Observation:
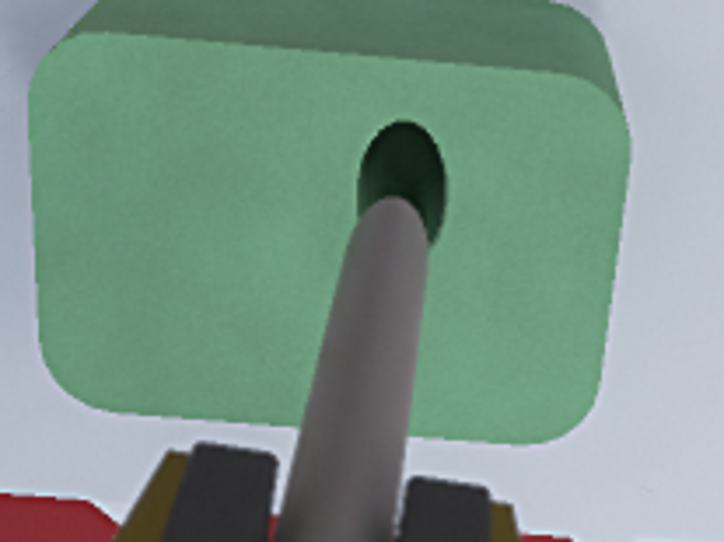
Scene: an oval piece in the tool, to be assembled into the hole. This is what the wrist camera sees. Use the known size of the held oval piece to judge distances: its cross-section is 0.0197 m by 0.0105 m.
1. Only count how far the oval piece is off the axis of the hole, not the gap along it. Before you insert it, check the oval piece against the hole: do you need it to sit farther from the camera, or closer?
Farther

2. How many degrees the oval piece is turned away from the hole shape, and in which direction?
5° clockwise
